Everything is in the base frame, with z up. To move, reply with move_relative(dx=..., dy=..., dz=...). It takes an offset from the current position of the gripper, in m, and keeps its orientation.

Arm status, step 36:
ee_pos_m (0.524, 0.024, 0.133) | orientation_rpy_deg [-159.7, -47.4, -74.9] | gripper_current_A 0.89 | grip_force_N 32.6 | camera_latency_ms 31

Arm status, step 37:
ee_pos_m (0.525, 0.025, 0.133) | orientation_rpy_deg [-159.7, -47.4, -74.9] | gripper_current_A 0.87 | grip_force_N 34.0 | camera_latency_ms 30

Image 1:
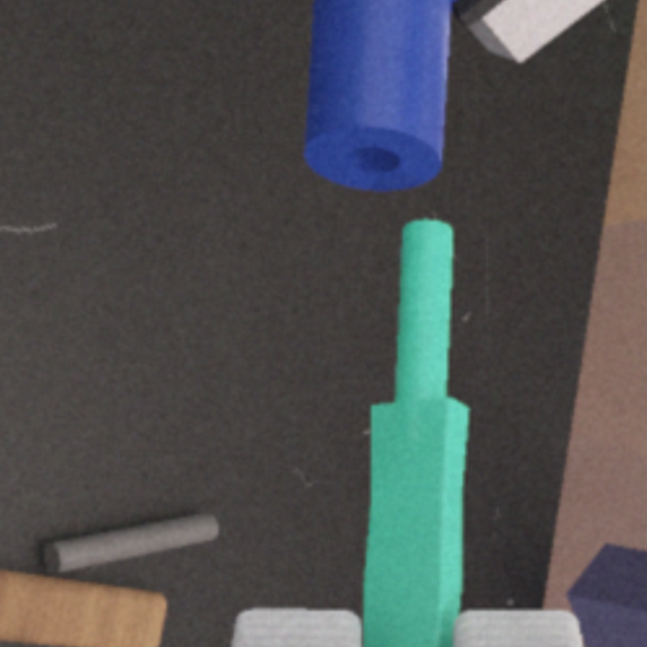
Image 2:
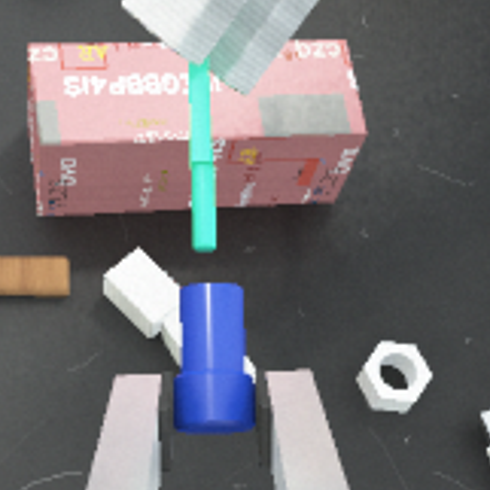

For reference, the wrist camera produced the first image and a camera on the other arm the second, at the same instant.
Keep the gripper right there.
move_relative(dx=0.000, dy=0.000, dz=0.000)
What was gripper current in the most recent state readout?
0.87 A
